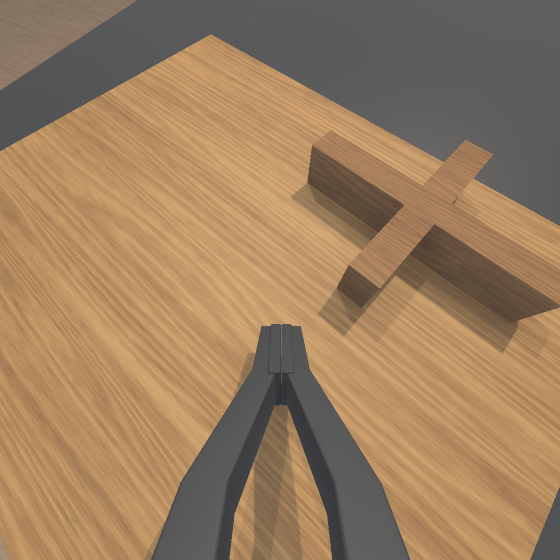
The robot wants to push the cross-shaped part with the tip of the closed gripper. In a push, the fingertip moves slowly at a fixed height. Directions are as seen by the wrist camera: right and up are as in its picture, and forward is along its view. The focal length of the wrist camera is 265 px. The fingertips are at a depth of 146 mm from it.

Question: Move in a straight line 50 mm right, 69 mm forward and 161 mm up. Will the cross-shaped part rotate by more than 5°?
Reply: Yes
